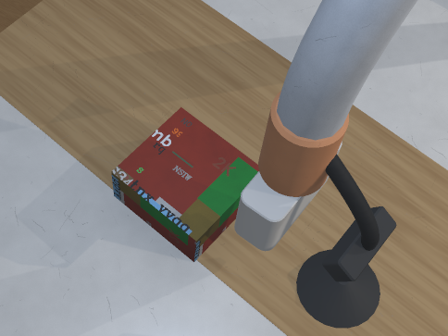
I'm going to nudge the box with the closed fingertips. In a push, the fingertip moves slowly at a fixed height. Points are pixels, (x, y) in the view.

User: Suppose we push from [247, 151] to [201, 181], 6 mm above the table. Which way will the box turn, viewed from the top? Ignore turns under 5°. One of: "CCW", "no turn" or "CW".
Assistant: no turn
